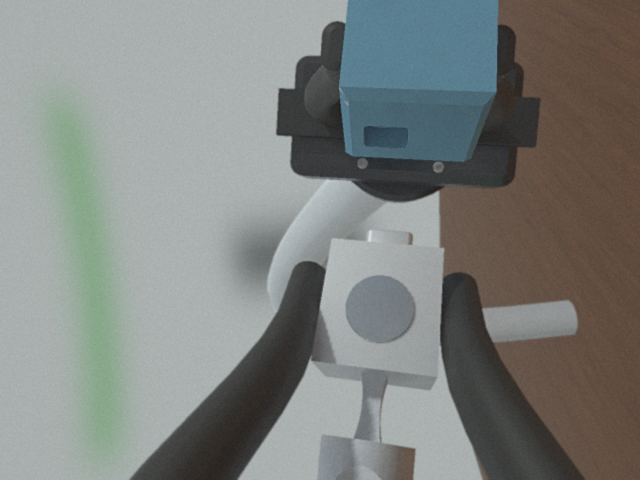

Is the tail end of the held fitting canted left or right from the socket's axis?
left

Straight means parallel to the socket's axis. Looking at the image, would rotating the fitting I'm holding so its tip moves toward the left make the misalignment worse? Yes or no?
No

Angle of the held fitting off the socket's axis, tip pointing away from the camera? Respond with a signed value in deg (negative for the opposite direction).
3

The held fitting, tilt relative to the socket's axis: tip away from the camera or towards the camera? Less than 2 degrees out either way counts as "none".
away

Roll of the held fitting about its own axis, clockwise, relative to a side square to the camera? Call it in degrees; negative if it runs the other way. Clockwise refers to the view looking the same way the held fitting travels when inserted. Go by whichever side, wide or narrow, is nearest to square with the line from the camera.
-3

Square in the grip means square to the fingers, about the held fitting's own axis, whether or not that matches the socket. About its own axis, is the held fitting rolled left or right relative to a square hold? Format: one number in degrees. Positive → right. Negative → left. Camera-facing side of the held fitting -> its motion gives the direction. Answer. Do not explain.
-3

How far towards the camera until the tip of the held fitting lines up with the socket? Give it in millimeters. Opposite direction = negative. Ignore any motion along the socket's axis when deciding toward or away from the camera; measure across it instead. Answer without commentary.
-3

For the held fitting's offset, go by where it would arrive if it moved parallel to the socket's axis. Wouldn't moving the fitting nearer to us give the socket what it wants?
No

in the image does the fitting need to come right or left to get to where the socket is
left

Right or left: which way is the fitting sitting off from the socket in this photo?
right
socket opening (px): (385, 137)
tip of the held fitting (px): (390, 238)
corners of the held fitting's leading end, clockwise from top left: (368, 228), (412, 232), (411, 247), (370, 243)
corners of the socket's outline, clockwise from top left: (363, 126), (409, 128), (406, 148), (364, 146)
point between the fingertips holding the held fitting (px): (382, 286)
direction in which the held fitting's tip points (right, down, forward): [0.14, -0.94, 0.31]
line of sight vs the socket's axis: 62 degrees
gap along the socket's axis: 27 mm
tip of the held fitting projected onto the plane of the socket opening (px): (397, 131)
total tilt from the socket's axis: 4 degrees
